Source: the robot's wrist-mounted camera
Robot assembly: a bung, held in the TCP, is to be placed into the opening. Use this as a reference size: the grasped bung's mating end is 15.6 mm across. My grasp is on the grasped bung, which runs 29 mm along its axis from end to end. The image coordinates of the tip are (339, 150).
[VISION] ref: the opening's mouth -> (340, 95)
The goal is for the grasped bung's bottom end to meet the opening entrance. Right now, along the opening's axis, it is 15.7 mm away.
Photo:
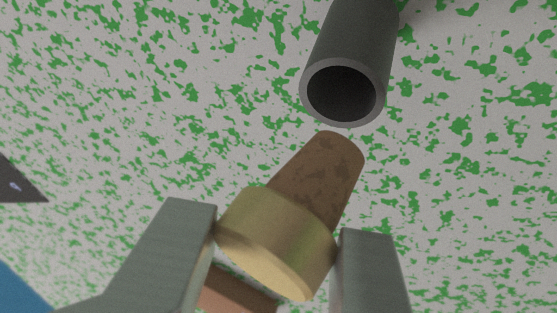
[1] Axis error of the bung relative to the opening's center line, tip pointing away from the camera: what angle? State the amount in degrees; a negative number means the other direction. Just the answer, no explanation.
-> -14
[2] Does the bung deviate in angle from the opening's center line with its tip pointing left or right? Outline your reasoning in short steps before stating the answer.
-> Tip at (339, 150)
20 mm back along its center line: (286, 227)
If it were straight, that would be at (318, 228)
The difference has a component of 32.0 px left
At about 5.53 px/mm, that's 32.0 / 5.53 = 5.8 mm
Its rear end leans asin(5.8 / 20) = 17° that way, so its tip points right
=> right
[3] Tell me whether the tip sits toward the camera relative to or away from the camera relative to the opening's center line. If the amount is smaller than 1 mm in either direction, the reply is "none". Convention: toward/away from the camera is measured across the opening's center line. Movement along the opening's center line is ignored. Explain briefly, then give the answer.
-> Tip at (339, 150), opening at (340, 95)
Gap along the axis ≈ 15.7 mm
Pushed straight in, it lands at (351, 103)
Its miss has a component of 5.2 px away from the camera
Scale that way ≈ 3.45 px/mm
Offset = 5.2 / 3.45 = 1.5 mm
=> away
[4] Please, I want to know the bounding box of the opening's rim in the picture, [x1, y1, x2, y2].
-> [306, 65, 376, 122]
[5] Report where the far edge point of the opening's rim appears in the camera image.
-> (334, 120)
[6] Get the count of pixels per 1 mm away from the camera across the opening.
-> 3.5
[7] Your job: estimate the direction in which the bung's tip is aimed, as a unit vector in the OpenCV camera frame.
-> [0.55, -0.73, 0.41]
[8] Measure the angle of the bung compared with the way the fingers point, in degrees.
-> 37°
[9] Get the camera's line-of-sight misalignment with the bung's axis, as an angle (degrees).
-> 61°
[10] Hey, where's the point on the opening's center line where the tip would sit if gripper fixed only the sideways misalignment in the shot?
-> (327, 141)
